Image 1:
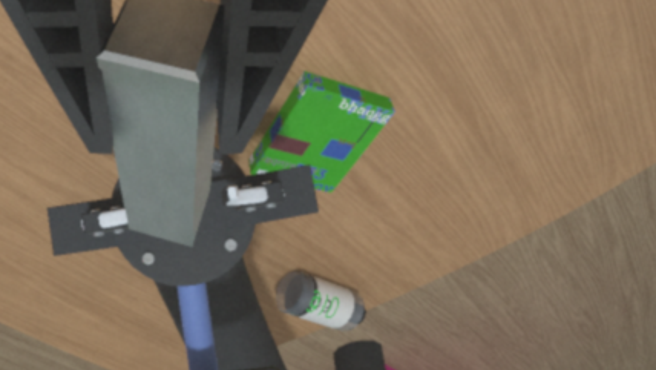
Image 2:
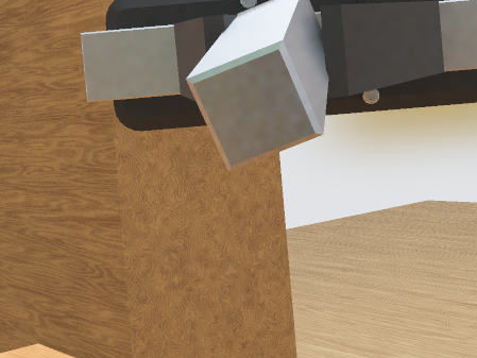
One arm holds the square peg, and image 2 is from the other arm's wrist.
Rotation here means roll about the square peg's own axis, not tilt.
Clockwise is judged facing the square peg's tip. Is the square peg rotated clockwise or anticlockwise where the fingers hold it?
Anticlockwise
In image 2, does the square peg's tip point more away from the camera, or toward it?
Toward
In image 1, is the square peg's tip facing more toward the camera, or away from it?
Away
